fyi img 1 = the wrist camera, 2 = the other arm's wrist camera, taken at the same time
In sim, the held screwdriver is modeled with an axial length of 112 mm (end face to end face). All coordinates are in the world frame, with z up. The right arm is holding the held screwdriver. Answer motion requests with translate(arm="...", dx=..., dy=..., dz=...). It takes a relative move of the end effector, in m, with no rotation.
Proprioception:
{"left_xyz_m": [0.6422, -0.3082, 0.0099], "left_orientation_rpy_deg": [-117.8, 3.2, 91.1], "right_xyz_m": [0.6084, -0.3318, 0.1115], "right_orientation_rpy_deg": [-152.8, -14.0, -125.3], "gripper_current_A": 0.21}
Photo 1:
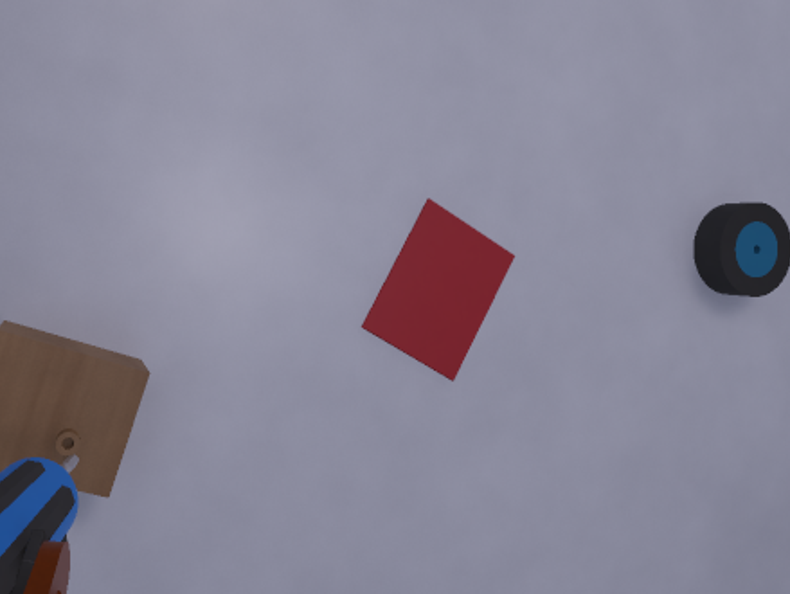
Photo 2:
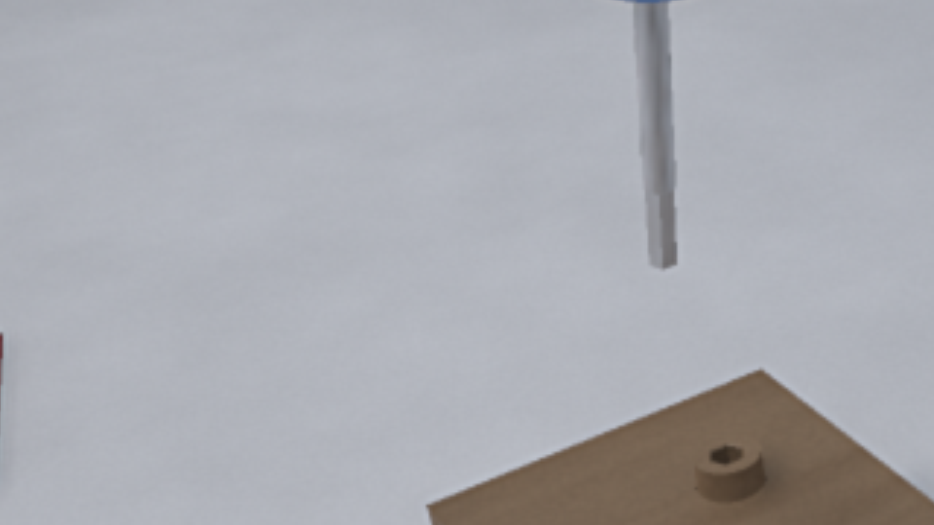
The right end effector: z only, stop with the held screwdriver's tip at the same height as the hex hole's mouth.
translate(arm="right", dx=0.0000, dy=0.0000, dz=-0.0254)
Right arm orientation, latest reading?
[-152.8, -14.0, -125.3]
